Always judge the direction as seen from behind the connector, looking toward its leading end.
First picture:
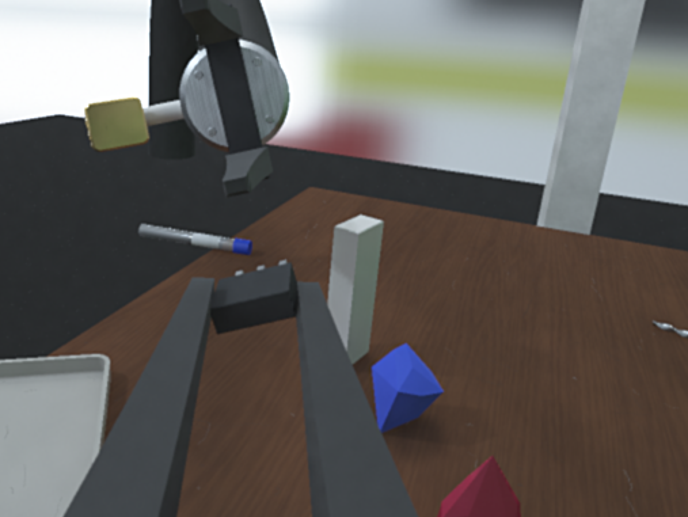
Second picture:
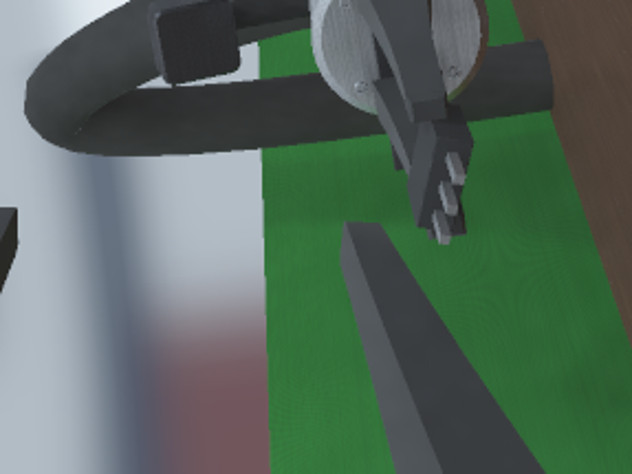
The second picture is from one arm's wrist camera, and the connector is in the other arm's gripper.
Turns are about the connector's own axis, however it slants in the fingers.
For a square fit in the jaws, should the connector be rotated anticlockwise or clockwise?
clockwise
